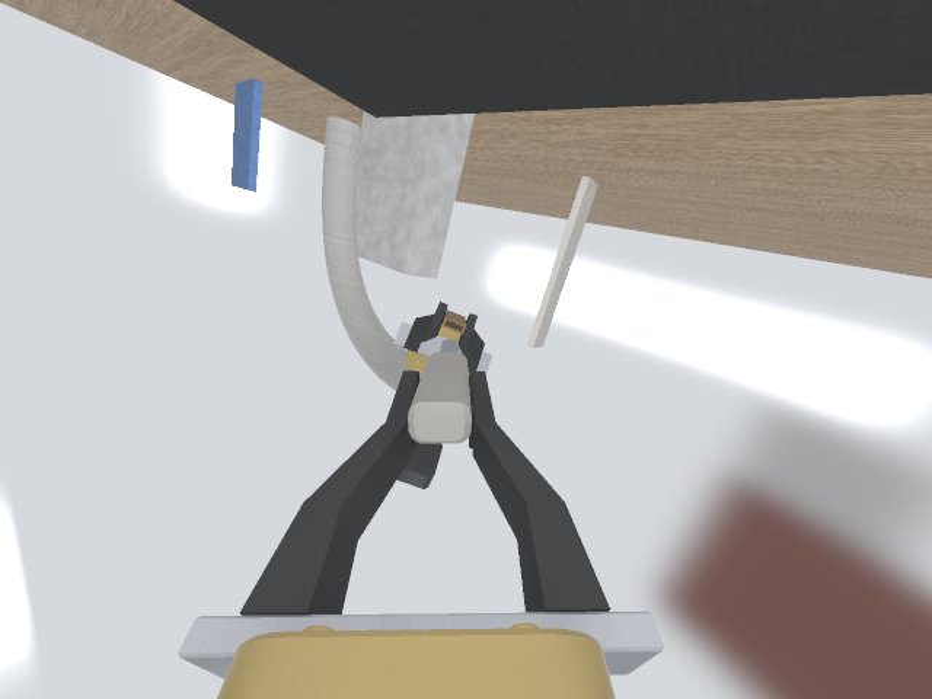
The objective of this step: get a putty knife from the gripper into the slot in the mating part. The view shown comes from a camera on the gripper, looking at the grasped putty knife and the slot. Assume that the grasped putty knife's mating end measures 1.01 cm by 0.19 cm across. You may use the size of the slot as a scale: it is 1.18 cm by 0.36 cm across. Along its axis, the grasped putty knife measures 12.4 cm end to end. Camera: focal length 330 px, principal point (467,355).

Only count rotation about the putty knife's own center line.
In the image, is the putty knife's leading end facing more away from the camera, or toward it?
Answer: away
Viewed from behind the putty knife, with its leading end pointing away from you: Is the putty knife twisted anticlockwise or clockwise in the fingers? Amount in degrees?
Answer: 0°
